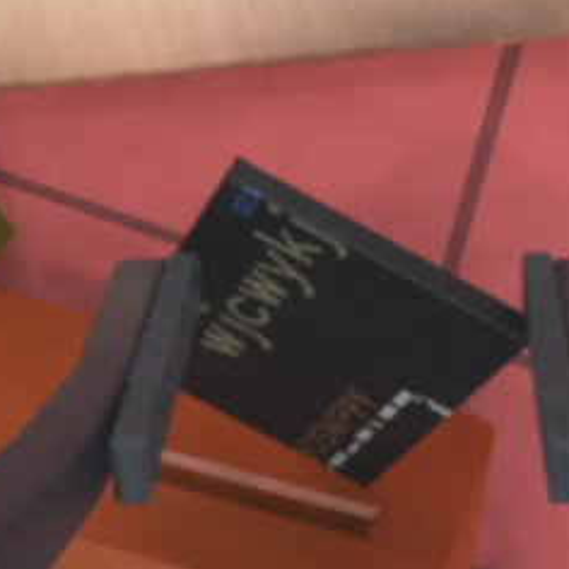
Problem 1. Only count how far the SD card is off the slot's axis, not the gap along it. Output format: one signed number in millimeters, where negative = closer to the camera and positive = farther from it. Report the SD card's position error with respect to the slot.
2.2
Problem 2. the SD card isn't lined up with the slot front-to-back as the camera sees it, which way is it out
back, away from the camera
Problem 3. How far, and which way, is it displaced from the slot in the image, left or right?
1.0 mm right
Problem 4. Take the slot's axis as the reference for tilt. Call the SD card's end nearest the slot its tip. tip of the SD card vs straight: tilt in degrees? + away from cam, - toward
+28°
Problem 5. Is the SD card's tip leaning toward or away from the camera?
It's leaning away from the camera.
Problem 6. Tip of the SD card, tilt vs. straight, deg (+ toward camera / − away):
-28°
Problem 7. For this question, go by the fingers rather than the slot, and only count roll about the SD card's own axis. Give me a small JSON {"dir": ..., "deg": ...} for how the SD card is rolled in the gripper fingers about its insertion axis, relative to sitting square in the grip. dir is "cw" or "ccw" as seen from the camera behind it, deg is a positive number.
{"dir": "cw", "deg": 21}
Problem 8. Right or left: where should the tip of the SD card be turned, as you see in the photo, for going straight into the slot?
right
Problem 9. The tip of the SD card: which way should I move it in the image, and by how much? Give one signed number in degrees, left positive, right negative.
-16°
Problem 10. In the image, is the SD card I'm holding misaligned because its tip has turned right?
No
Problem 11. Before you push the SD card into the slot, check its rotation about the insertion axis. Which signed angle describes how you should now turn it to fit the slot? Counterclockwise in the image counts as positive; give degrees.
-2°
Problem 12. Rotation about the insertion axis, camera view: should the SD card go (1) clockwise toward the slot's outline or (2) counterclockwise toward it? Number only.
1
